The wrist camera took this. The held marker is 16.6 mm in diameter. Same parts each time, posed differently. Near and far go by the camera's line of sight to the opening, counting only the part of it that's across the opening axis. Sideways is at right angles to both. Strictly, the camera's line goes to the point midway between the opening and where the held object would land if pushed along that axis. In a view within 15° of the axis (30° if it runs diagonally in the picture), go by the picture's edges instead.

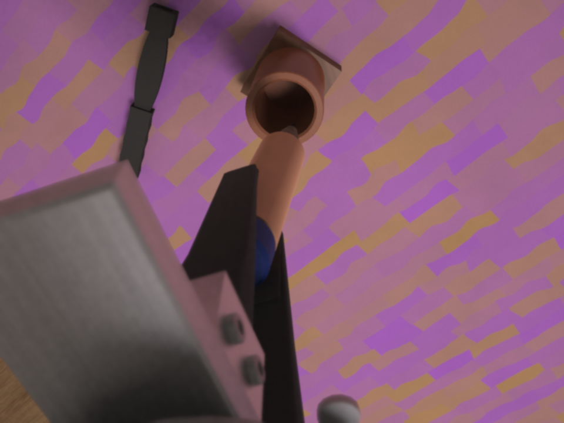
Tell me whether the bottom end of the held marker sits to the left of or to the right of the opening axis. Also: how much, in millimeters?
4.7 mm right

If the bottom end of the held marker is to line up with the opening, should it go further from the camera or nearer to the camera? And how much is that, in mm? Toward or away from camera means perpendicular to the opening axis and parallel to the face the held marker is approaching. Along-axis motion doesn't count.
5.0 mm nearer

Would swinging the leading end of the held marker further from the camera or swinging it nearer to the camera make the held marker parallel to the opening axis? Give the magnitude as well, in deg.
3° nearer

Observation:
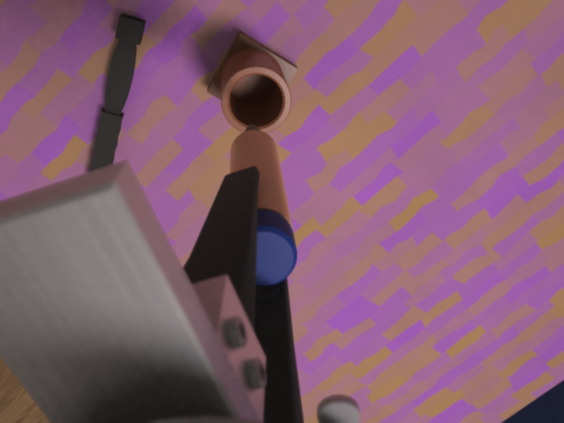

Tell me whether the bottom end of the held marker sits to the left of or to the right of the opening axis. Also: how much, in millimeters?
3.6 mm left

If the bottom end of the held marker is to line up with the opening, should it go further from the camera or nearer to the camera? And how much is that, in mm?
0.7 mm nearer

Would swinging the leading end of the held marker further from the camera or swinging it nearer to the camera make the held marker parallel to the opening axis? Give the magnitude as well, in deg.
1° nearer

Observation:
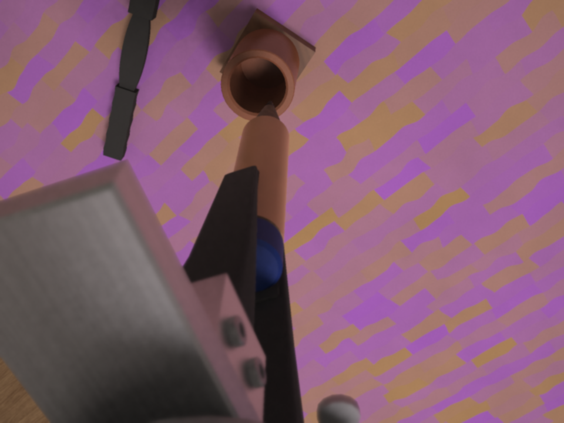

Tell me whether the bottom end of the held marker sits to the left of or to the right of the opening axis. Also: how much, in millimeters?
7.0 mm right

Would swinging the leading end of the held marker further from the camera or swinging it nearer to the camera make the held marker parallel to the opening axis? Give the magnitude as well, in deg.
1° further

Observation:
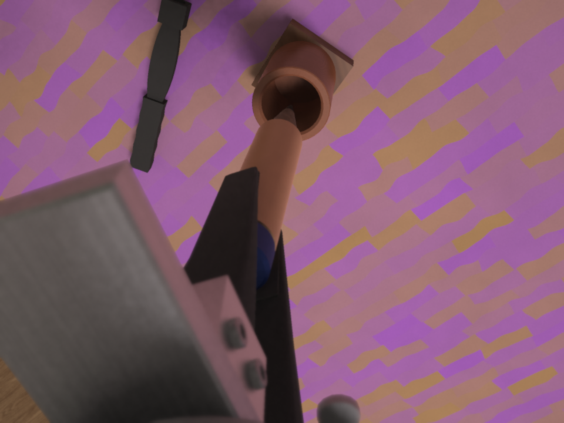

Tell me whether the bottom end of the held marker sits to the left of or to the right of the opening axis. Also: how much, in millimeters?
0.0 mm

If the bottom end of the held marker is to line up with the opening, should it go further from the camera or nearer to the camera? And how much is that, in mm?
0.0 mm

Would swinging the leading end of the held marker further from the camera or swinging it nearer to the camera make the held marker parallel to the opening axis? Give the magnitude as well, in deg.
0°

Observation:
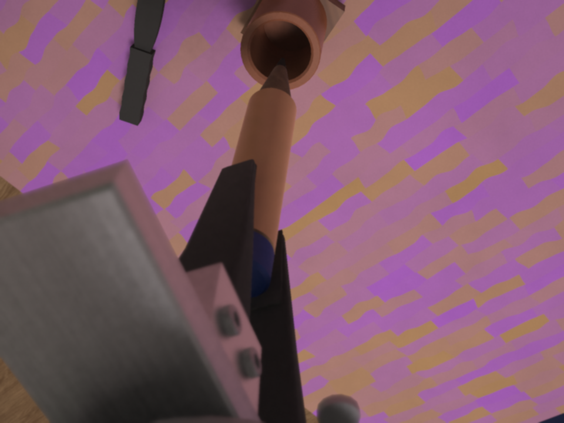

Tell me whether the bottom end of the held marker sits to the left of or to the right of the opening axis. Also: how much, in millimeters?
1.8 mm right

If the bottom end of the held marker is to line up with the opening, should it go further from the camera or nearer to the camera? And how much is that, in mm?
0.7 mm further

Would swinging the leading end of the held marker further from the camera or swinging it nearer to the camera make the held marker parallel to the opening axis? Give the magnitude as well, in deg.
7° further

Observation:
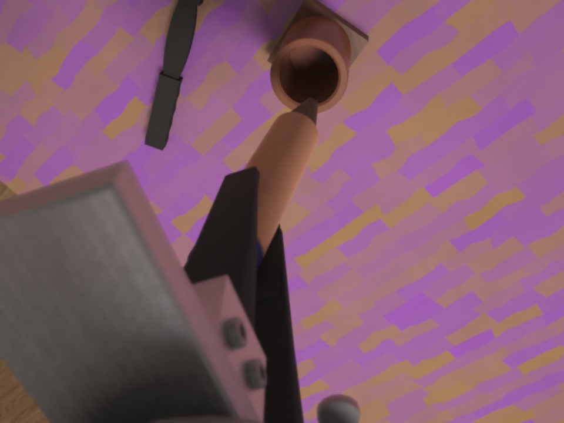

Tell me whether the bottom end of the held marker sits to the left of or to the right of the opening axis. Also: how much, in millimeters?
4.9 mm right

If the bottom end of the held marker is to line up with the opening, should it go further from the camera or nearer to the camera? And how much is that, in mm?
2.1 mm nearer

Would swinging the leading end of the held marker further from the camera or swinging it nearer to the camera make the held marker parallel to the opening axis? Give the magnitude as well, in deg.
6° further

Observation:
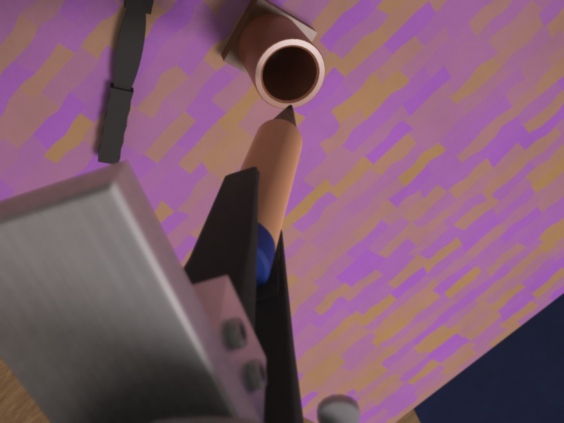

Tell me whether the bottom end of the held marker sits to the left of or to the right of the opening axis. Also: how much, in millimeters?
5.9 mm left

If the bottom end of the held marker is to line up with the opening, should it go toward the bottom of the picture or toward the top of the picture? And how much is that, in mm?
3.8 mm up

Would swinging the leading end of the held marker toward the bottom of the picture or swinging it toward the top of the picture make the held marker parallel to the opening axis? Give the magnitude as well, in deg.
3° up

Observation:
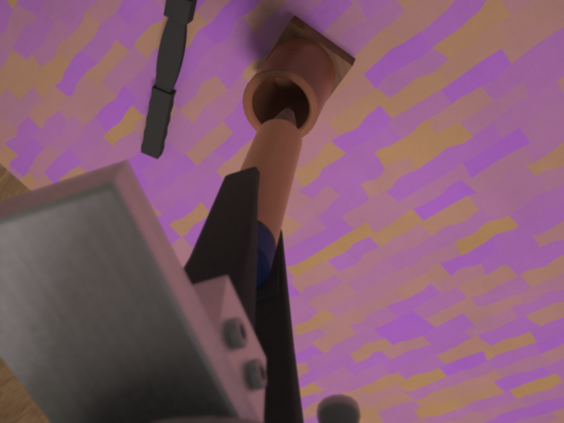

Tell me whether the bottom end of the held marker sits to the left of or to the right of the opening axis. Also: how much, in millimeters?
3.6 mm right

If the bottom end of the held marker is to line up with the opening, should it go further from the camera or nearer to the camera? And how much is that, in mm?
3.8 mm further

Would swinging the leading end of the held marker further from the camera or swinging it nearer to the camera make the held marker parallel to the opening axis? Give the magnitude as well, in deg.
6° nearer
